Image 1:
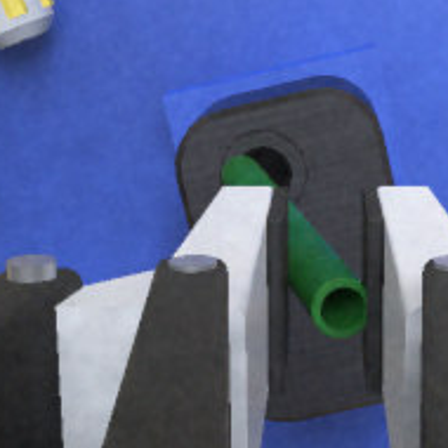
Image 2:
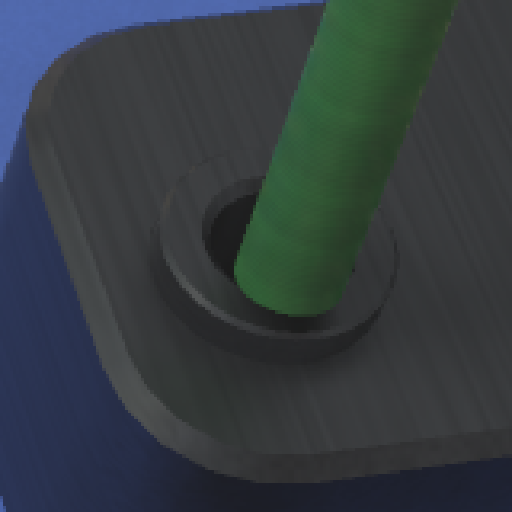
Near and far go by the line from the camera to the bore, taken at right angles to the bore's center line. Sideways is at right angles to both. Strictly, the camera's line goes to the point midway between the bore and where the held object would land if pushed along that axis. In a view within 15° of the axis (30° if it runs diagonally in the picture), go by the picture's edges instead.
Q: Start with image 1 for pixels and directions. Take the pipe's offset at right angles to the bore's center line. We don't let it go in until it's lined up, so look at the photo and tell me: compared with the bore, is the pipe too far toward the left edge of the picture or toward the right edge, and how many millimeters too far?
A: Toward the left edge, 4 mm

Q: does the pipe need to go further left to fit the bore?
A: no

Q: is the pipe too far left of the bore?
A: yes

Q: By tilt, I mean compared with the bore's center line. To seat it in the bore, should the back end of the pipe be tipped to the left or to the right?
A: left

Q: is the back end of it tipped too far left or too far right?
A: right

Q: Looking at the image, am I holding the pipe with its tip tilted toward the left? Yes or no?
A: Yes
